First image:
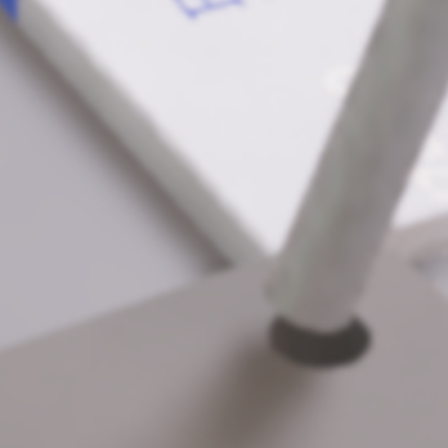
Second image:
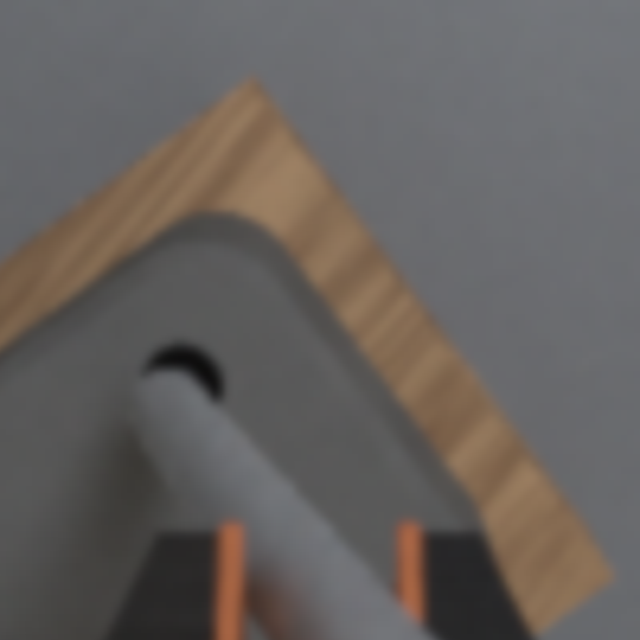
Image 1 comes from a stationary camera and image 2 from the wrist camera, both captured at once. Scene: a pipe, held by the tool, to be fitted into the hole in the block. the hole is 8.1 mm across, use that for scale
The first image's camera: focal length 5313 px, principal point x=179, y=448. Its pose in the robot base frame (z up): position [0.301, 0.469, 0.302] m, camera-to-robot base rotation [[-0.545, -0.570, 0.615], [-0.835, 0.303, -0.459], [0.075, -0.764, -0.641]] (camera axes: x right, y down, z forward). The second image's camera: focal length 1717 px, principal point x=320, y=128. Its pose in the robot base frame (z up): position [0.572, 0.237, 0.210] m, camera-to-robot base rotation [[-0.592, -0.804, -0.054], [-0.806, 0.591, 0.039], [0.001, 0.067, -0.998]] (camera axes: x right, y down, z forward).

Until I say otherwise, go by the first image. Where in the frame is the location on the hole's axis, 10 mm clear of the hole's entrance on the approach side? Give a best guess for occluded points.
x=331, y=233
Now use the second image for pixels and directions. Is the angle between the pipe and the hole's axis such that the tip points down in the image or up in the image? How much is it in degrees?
Down, 2°
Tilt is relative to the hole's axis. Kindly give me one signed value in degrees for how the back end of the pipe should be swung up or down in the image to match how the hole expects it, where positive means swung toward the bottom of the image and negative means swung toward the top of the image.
+2°
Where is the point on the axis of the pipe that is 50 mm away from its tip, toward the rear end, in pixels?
x=277, y=552
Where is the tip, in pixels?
x=165, y=407
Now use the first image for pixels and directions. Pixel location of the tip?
x=308, y=299
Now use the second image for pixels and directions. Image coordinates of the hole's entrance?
x=181, y=384
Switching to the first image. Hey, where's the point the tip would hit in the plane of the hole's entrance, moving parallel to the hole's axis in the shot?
x=303, y=344
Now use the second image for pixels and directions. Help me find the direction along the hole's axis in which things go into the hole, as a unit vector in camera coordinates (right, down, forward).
[0.00, -0.07, 1.00]
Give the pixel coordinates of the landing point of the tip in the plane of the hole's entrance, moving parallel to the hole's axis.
x=169, y=397
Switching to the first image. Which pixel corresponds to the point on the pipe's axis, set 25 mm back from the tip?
x=418, y=41
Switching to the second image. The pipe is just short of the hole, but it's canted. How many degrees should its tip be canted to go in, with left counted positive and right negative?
-13°
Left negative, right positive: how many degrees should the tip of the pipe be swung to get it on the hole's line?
13°
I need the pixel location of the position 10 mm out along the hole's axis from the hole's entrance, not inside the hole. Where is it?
x=173, y=408
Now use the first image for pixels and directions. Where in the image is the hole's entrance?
x=319, y=336
